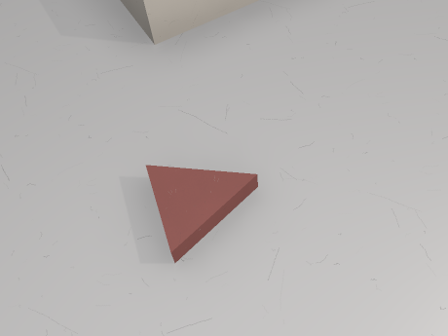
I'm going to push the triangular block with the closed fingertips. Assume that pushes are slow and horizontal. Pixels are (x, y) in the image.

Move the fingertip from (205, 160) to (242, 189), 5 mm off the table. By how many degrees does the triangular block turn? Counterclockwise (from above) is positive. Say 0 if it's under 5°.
-22
